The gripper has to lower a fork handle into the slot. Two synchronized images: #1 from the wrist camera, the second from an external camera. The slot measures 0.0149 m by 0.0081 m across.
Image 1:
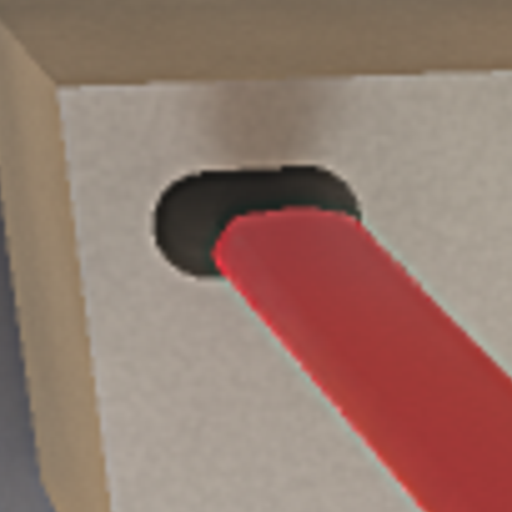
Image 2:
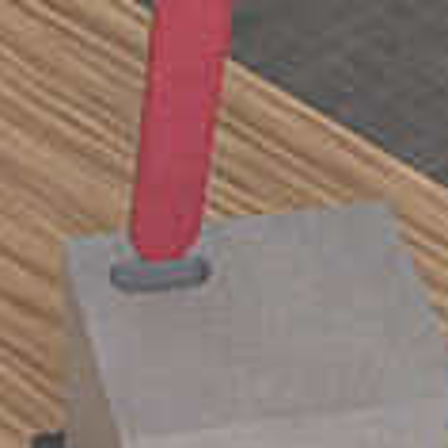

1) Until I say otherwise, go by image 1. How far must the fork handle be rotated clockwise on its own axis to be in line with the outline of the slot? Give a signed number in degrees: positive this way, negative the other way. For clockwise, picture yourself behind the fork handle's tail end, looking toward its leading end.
4

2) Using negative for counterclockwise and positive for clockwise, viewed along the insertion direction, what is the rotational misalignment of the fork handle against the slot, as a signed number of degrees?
-4°

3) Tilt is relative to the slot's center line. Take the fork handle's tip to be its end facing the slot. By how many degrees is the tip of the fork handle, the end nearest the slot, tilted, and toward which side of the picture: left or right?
3° to the left

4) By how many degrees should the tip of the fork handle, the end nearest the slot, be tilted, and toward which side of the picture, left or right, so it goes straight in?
3° to the right

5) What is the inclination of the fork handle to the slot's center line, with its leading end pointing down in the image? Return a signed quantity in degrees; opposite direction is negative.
-6

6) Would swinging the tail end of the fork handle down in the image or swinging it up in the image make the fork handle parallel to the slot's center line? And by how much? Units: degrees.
up, 6°
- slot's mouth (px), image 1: (259,222)
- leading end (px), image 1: (271,226)
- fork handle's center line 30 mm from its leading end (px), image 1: (423,391)
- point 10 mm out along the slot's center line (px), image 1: (294,258)
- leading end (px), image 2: (161,255)
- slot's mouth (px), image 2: (159,272)
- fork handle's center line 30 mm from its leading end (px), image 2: (183,82)
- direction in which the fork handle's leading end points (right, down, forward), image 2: [-0.11, 0.55, 0.83]
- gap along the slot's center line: 2.7 mm
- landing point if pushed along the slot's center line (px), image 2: (161,271)
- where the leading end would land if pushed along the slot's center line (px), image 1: (262,217)

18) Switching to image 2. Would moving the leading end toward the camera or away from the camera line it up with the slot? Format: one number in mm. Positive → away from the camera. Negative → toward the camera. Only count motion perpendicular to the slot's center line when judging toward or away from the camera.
-0.4

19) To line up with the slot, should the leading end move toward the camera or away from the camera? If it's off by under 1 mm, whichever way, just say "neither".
neither
